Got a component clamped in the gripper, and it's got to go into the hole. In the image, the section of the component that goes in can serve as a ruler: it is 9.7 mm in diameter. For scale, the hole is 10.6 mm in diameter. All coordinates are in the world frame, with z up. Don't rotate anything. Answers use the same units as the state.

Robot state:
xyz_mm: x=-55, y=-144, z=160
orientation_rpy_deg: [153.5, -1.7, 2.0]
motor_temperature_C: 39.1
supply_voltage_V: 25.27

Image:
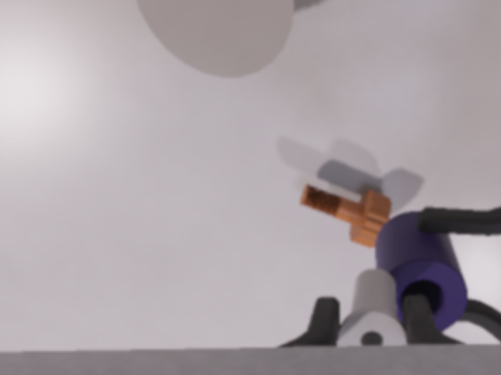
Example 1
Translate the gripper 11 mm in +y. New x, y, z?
x=-55, y=-133, z=160
